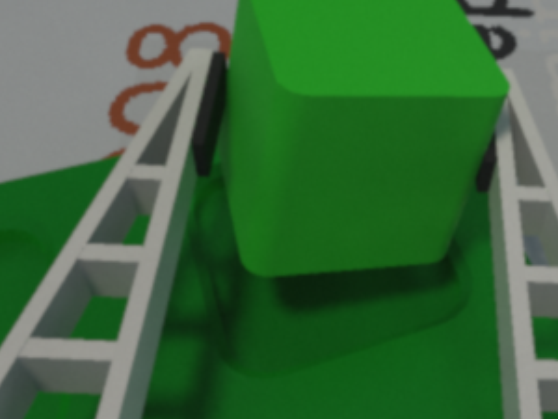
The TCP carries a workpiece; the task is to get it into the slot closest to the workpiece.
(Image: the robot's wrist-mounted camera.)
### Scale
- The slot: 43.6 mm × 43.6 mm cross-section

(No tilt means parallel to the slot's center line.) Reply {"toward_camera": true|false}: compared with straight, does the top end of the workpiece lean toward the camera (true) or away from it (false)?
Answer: {"toward_camera": false}
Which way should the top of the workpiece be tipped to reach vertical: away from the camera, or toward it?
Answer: toward
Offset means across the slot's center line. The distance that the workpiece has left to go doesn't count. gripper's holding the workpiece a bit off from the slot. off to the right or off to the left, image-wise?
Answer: to the right
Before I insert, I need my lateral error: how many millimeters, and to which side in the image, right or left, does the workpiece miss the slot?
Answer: 0.7 mm, right
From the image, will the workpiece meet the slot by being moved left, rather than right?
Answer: Yes
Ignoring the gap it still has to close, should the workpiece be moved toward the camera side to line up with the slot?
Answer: Yes
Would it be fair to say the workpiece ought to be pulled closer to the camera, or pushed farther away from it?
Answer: pulled
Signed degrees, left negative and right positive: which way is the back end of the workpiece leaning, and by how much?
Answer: +10°
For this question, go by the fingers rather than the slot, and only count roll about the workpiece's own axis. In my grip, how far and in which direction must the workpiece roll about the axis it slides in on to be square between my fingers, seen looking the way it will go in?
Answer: 18° clockwise
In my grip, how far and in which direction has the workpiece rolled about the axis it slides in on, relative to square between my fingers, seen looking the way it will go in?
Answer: 18° counterclockwise
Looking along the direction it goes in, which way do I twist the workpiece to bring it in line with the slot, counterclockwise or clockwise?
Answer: Twist it 5° counterclockwise.
